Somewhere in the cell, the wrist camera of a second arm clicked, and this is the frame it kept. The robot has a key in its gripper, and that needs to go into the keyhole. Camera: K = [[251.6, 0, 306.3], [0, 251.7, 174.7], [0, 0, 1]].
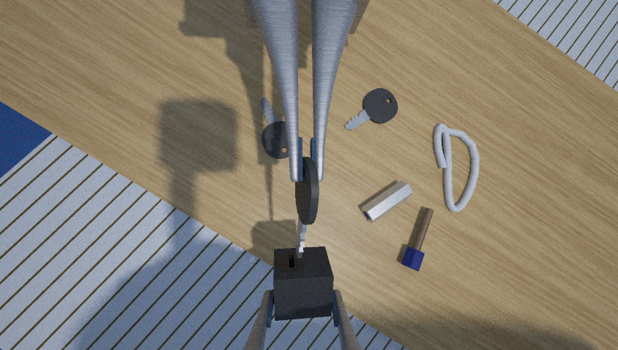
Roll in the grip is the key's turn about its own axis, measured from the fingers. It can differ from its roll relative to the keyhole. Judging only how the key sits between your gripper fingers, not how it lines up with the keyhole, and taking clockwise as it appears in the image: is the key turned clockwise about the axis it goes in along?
No
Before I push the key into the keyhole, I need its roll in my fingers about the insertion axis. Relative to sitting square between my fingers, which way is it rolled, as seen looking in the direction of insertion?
Counterclockwise
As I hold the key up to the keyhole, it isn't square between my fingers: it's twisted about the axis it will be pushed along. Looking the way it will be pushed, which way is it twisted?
Counterclockwise
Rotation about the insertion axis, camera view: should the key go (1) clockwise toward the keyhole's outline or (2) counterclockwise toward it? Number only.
1
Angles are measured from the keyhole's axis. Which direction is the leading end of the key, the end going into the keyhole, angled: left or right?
left
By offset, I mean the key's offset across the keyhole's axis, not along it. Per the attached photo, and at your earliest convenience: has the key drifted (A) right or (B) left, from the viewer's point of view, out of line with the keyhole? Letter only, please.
A
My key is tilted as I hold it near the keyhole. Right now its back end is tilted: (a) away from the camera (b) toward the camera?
b
